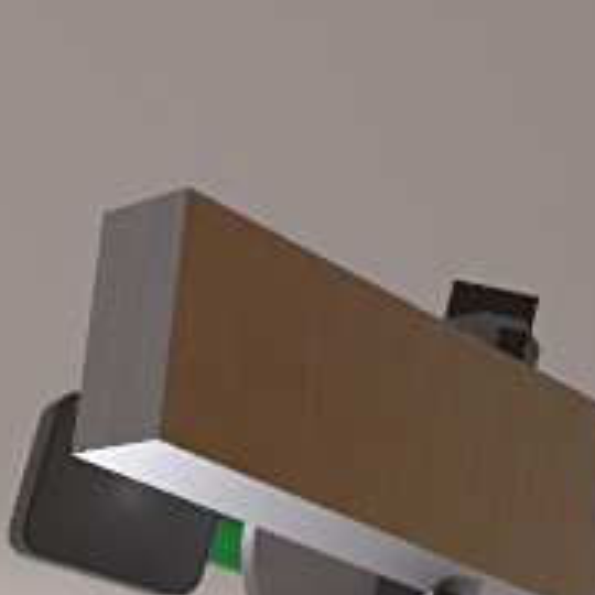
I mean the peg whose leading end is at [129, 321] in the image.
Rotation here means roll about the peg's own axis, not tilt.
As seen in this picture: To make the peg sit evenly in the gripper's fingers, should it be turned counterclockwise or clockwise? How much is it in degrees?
11° clockwise
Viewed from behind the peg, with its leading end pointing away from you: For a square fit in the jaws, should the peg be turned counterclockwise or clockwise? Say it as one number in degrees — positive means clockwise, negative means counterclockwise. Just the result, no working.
-11
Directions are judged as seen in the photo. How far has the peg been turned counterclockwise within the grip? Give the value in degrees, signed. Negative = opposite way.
11
